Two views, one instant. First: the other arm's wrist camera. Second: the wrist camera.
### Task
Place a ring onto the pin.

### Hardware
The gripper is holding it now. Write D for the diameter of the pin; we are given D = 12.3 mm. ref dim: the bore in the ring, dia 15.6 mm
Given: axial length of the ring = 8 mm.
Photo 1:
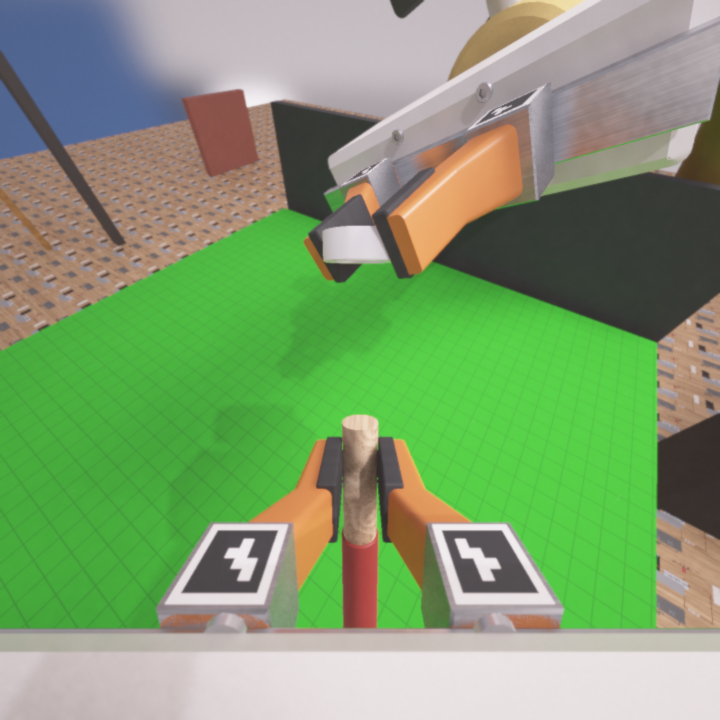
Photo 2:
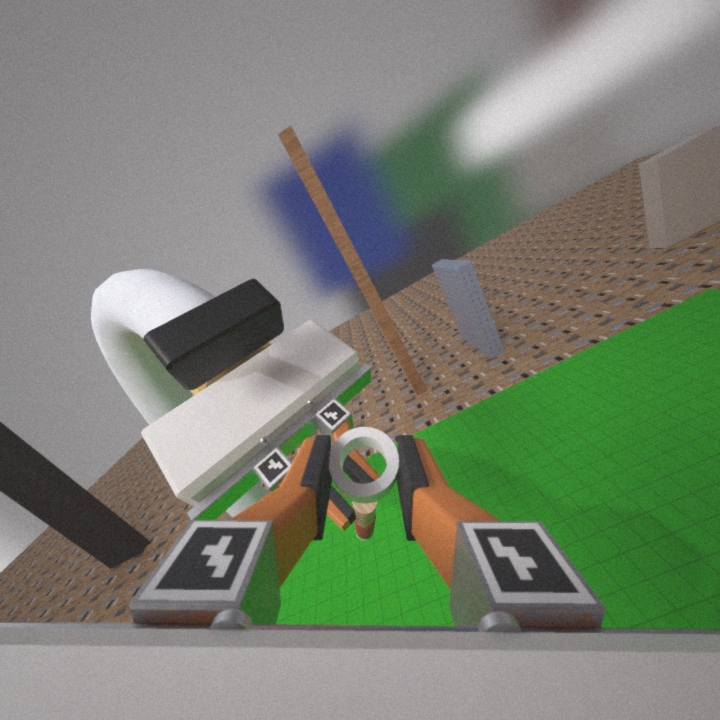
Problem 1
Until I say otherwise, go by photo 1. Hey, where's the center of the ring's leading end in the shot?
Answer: (361, 261)
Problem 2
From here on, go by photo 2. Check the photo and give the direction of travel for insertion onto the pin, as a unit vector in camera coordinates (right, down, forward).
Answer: [0.01, 0.62, 0.79]
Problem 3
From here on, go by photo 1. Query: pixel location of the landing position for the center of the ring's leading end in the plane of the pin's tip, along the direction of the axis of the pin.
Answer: (361, 421)
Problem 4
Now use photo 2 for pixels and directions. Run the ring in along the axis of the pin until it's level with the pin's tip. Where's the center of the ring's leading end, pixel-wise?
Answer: (364, 501)
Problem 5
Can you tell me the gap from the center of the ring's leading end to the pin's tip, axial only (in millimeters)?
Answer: 51.8
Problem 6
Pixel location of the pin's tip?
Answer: (364, 500)
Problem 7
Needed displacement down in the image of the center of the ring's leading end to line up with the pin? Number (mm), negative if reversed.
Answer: -0.6
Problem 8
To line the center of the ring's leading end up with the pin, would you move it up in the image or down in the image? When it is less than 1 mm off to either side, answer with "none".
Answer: none
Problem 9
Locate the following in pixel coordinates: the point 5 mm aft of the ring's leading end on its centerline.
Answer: (364, 462)
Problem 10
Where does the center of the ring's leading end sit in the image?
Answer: (364, 468)
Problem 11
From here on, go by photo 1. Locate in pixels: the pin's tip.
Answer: (360, 421)
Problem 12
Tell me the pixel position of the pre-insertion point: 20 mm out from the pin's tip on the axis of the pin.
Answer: (360, 364)
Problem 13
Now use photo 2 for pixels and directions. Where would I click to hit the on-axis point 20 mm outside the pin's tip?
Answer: (364, 489)
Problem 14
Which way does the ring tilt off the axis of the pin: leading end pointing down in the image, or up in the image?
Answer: down
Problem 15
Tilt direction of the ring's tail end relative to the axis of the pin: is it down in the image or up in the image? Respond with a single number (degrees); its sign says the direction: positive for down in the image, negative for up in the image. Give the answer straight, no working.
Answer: -2.9
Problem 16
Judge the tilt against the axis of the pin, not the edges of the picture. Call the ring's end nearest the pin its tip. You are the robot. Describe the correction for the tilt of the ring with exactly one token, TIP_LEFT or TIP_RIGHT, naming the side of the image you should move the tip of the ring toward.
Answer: TIP_LEFT
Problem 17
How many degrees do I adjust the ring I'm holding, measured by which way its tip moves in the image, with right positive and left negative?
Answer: -3.0°
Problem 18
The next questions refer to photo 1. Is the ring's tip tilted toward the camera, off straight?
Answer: No.
